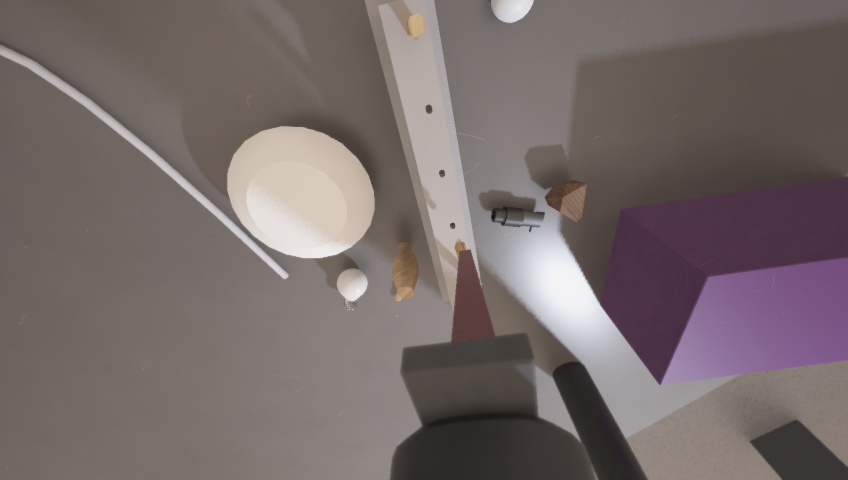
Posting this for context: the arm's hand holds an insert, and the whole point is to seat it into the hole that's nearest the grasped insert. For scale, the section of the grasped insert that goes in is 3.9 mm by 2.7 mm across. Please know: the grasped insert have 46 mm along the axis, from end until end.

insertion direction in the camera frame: [-0.06, -0.53, 0.85]
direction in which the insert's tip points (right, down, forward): [-0.07, -0.50, 0.86]
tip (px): (458, 241)
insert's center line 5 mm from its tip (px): (459, 245)
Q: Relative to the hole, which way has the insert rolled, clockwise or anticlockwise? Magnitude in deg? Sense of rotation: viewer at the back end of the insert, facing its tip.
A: Hard to tell from this view: somewhere between 44.0 deg clockwise and 2.0 deg clockwise. I'd look again from closer, or from another side.
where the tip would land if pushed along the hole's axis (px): (455, 229)
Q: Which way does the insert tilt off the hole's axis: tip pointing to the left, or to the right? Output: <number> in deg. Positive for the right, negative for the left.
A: -1.1
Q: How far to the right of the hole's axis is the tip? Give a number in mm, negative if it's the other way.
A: +0.7
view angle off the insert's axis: 31.9 deg
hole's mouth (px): (452, 225)
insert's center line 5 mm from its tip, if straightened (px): (459, 246)
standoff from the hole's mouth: 12.8 mm
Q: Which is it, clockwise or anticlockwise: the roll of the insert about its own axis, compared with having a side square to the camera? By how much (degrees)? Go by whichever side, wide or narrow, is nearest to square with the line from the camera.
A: Can't tell exactly from this view: somewhere between 50.0 deg clockwise and 7.0 deg clockwise. A closer look or another angle would help.
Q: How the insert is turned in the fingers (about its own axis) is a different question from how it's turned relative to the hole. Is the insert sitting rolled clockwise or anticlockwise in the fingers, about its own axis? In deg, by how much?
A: Can't tell exactly from this view: somewhere between 30.0 deg clockwise and 12.0 deg anticlockwise. A closer look or another angle would help.
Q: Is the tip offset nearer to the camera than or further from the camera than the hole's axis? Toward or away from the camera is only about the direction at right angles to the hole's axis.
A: further
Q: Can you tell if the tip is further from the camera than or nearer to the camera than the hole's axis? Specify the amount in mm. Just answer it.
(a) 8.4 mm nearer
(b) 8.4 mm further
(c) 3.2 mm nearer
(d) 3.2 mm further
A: d
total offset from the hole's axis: 3.3 mm
